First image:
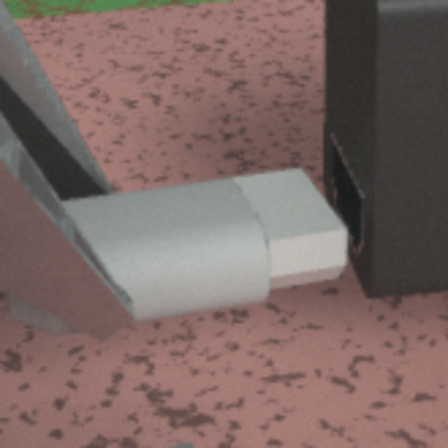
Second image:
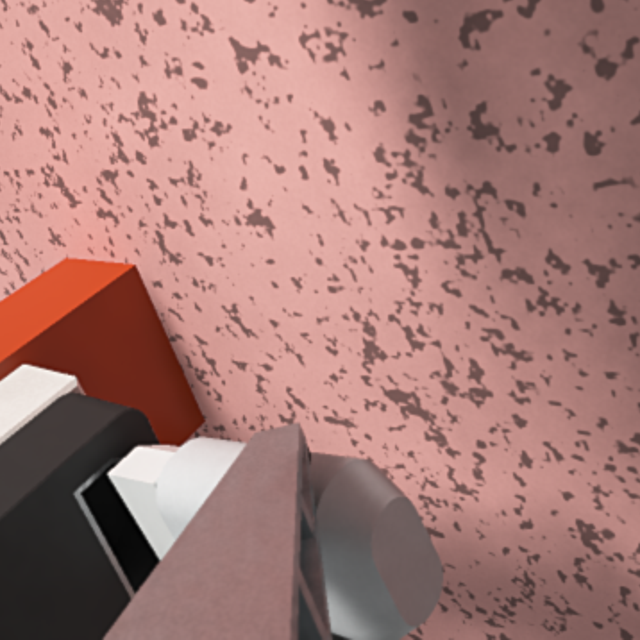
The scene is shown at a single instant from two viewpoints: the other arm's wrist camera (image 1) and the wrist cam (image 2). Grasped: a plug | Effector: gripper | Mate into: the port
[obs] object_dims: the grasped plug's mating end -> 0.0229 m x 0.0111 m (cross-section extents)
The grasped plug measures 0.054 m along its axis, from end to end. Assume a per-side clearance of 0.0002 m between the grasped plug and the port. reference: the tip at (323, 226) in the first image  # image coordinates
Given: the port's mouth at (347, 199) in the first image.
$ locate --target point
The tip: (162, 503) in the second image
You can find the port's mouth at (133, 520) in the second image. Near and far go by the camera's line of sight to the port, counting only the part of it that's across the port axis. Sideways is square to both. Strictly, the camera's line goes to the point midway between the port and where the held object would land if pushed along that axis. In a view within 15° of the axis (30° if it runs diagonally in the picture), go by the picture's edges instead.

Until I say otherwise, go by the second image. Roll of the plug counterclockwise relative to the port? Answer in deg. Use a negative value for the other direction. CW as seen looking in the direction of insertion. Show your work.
Across its tip, its midline runs from (139, 527) to (185, 480)
Matched to the port, that would run from (139, 527) to (185, 480)
So it's rolled about 0°
Answer: 0

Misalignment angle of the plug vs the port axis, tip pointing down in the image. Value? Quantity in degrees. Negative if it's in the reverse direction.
+4

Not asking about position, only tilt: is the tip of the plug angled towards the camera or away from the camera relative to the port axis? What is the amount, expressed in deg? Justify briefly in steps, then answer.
Tip at (162, 503)
50 mm back along its center line: (386, 556)
If it were straight, that would be at (405, 592)
The difference has a component of 25.4 px towards the camera
At about 3.98 px/mm, that's 25.4 / 3.98 = 6.4 mm
Its tail end leans asin(6.4 / 50) = 7° that way, so its tip points away from the camera
Answer: away, 7°

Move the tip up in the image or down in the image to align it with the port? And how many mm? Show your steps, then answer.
Tip at (162, 503), port at (133, 520)
Gap along the axis ≈ 4.4 mm
Pushed straight in, it lands at (146, 497)
Its miss has a component of 26.0 px up in the image
Scale that way ≈ 6.29 px/mm
Offset = 26.0 / 6.29 = 4.1 mm
Answer: down, 4.1 mm
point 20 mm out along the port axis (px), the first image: (230, 209)
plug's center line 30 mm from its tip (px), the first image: (150, 252)
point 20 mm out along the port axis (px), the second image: (213, 552)
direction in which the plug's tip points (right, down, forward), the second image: [-0.73, 0.10, 0.67]
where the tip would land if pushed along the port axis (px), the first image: (348, 223)
